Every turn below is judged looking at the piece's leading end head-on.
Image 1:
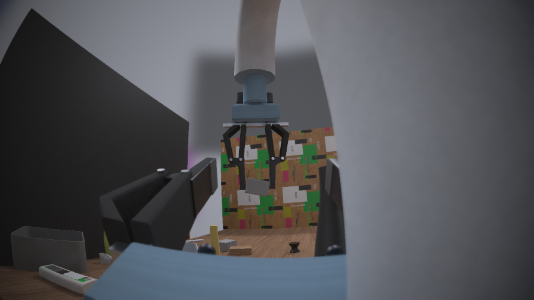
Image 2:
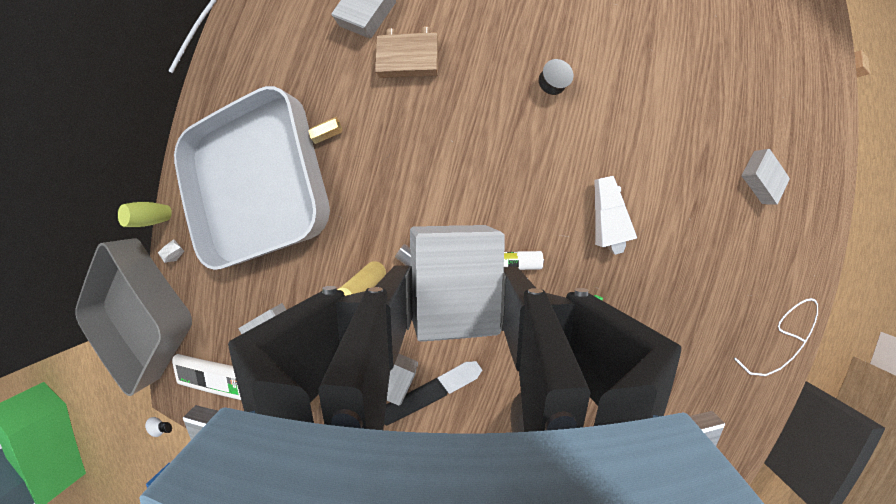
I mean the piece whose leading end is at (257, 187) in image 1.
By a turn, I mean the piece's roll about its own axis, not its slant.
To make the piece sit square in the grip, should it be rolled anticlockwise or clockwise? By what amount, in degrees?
12° anticlockwise
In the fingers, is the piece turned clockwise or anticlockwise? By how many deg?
12° clockwise
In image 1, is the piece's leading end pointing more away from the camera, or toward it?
Toward
